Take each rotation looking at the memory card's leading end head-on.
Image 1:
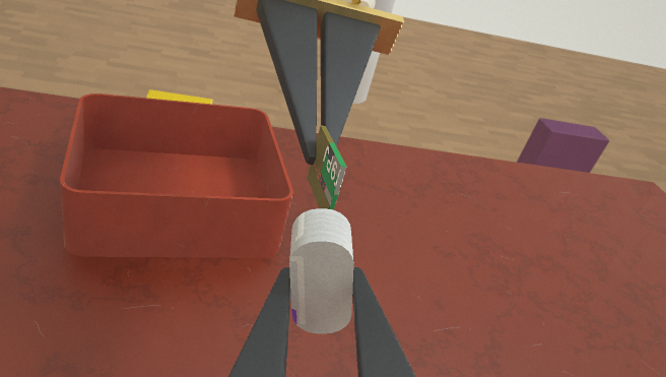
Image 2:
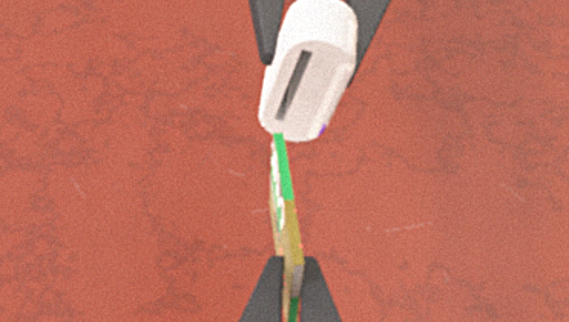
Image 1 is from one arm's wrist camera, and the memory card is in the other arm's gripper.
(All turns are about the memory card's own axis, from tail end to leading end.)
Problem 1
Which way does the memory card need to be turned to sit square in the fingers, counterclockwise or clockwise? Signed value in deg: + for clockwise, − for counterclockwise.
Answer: 2.2
